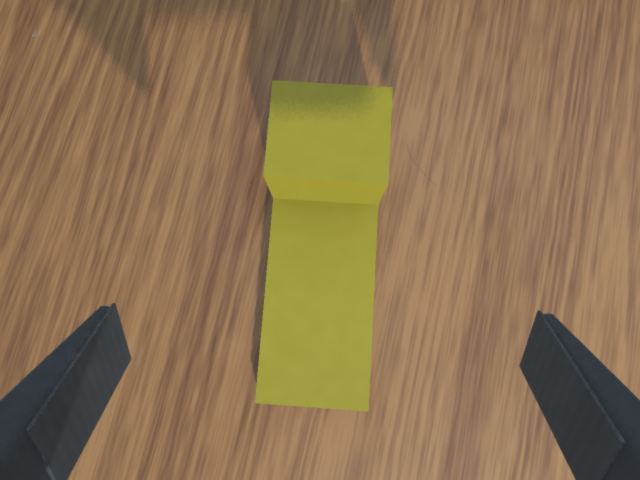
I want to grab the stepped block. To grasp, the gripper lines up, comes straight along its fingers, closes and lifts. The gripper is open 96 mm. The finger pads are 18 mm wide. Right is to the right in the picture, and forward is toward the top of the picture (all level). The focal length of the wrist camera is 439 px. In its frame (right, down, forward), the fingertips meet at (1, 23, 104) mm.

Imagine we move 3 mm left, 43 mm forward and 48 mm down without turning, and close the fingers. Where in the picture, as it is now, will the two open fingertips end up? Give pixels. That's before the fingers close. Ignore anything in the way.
(185, 207) and (450, 210)

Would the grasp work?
No

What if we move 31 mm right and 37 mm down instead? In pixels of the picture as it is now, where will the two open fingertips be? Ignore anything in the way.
(271, 327) and (573, 333)

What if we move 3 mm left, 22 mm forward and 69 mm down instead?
(196, 270) and (435, 273)
